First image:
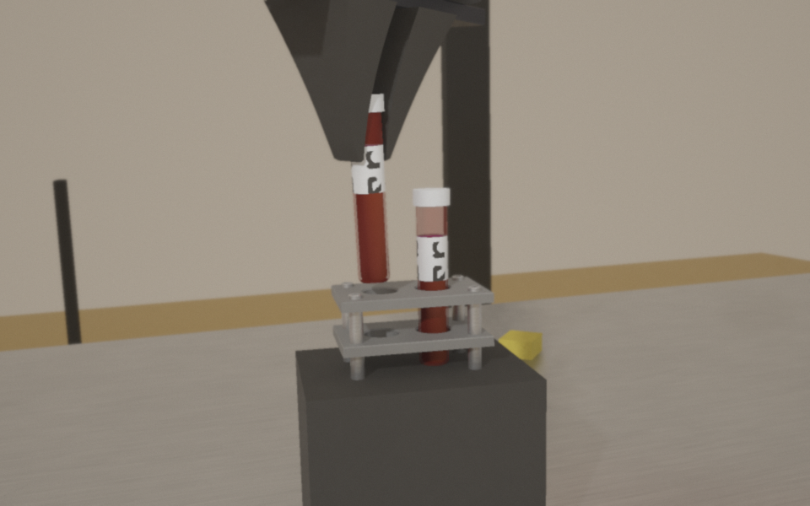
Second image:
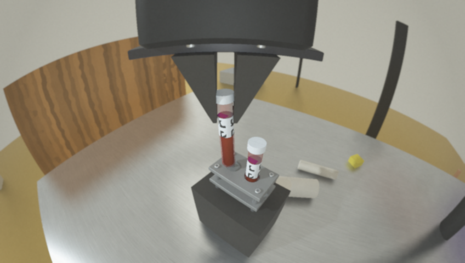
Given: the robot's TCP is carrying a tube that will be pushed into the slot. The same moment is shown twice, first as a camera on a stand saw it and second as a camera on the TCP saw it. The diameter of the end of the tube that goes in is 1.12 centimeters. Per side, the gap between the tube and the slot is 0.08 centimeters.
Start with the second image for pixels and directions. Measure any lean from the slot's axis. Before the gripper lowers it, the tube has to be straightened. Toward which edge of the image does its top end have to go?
Right
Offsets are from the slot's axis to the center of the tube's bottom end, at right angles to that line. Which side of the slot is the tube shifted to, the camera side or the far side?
The camera side, 1.5 mm.
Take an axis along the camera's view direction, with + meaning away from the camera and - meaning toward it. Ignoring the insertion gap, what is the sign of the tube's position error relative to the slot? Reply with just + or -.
-
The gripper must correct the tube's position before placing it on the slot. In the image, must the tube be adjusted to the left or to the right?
To the right
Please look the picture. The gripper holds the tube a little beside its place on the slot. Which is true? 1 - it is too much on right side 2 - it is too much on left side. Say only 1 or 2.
2
